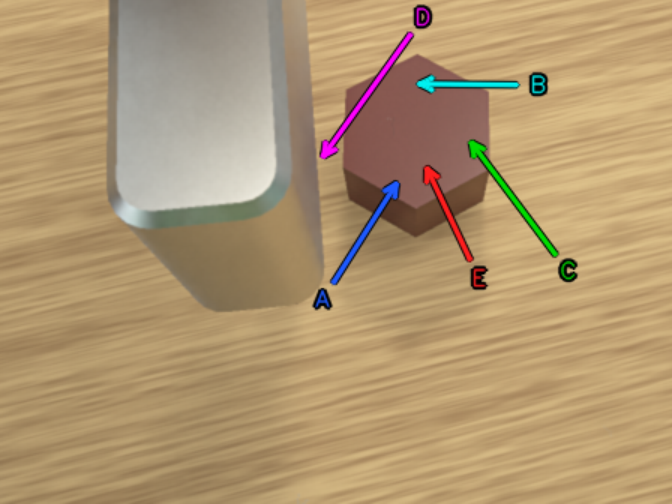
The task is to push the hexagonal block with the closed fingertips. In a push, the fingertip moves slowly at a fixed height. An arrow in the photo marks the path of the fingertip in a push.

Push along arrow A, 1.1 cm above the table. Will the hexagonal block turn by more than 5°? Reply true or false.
false
